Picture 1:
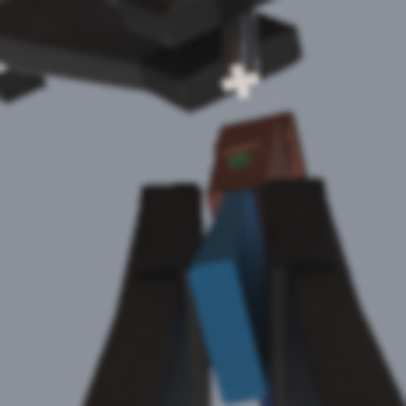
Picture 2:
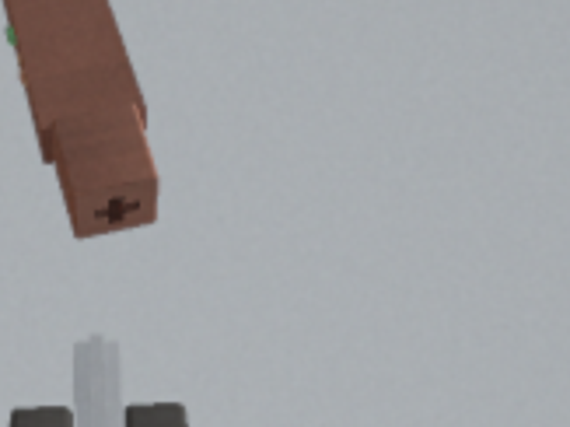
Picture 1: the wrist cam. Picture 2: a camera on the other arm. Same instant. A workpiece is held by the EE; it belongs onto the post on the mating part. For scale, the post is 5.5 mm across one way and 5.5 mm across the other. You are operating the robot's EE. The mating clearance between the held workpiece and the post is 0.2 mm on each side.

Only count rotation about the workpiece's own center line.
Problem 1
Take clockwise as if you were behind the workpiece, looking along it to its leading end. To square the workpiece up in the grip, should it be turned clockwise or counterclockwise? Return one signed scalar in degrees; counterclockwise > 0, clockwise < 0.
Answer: -11.0
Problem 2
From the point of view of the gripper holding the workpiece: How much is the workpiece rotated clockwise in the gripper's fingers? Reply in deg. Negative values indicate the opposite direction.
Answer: -11.0
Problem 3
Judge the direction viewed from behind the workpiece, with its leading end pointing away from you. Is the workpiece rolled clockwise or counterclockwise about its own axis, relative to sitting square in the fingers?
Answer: counterclockwise
